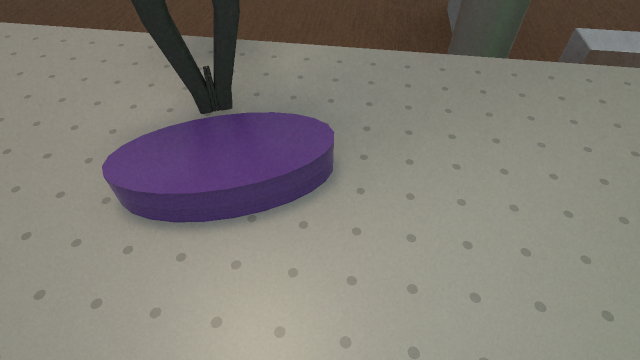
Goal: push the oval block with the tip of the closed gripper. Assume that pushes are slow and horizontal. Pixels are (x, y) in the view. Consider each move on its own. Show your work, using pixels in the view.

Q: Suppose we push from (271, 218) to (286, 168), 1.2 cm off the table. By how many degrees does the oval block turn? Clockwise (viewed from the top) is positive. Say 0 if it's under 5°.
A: Center of mass: (227, 163)
Looking along the push, its line passes 3.5 cm right of the center of mass.
Pushing on the right turns it counterclockwise.
Answer: -21

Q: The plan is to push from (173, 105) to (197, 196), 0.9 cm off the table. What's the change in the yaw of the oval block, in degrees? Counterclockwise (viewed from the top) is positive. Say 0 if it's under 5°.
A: Center of mass: (227, 163)
Looking along the push, its line passes 2.1 cm right of the center of mass.
Pushing on the right turns it counterclockwise.
Answer: 31

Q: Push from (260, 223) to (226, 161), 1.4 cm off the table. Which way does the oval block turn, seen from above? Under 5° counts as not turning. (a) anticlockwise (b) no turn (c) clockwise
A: Center of mass: (227, 163)
The line of the push goes through the center of mass.
That leaves almost no lever to turn it.
Answer: b

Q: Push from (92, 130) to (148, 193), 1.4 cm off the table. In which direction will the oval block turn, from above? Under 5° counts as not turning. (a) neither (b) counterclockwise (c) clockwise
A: Center of mass: (227, 163)
Looking along the push, its line passes 4.5 cm right of the center of mass.
Pushing on the right turns it counterclockwise.
Answer: b

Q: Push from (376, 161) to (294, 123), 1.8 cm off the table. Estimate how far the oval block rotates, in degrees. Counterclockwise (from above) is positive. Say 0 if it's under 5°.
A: Center of mass: (227, 163)
Looking along the push, its line passes 4.7 cm right of the center of mass.
Pushing on the right turns it counterclockwise.
Answer: 25

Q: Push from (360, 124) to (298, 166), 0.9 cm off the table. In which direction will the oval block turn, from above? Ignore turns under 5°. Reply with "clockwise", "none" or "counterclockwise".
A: Center of mass: (227, 163)
Looking along the push, its line passes 2.9 cm left of the center of mass.
Pushing on the left turns it clockwise.
Answer: clockwise
